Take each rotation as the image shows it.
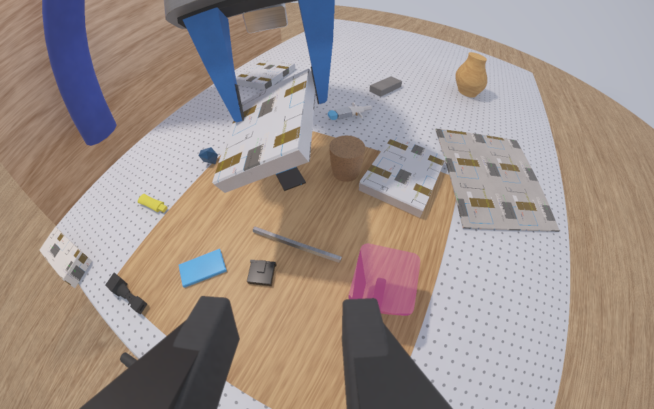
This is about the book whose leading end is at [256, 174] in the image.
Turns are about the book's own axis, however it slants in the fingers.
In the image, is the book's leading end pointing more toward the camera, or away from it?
Toward

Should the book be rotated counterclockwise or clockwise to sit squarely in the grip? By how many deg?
21° clockwise

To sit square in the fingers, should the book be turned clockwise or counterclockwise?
Clockwise
